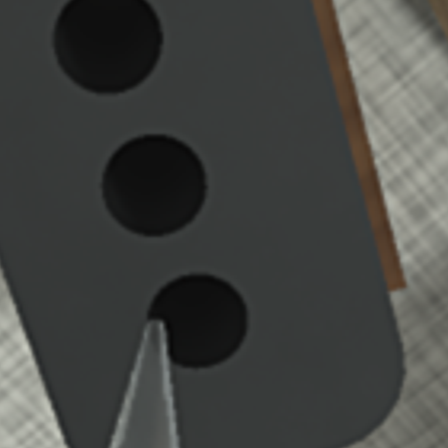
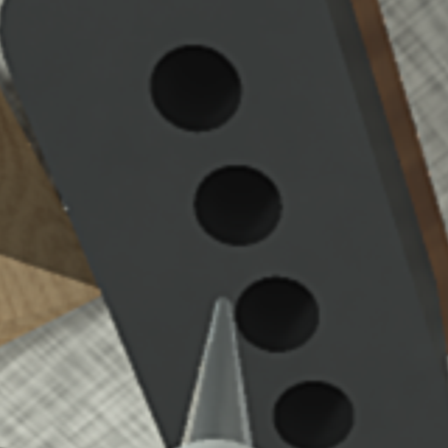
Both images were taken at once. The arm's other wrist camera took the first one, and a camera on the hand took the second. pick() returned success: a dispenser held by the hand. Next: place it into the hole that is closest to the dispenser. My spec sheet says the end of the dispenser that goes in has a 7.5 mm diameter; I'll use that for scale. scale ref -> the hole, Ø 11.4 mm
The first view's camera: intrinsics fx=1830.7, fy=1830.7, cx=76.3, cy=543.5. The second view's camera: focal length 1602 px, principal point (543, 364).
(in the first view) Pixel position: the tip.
(155, 327)

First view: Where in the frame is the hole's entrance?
(154, 186)

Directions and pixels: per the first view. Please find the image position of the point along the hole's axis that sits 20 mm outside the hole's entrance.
(155, 248)

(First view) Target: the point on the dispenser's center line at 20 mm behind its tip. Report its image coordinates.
(147, 421)

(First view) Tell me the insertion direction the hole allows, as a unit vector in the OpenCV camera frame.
[0.03, -0.48, 0.88]

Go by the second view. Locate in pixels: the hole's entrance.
(238, 206)

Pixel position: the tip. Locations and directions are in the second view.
(223, 304)

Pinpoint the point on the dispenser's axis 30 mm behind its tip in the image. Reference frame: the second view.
(217, 435)

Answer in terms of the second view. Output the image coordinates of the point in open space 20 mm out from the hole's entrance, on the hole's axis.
(229, 266)

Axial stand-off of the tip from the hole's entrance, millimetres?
35.6 mm

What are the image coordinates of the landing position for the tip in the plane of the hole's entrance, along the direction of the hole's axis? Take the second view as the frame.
(239, 191)

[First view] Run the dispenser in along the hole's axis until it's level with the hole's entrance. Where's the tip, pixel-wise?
(152, 204)

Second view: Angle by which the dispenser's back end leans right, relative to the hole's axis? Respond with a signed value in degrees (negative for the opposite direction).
2

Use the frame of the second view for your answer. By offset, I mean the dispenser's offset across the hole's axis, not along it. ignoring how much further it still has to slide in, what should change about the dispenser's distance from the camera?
make it farther

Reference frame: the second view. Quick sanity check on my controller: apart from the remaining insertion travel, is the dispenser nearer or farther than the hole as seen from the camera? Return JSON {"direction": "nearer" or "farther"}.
{"direction": "nearer"}

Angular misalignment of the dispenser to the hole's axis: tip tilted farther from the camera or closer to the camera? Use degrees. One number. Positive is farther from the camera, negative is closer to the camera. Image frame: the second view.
1

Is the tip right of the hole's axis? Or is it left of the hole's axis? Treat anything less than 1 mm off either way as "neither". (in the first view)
neither
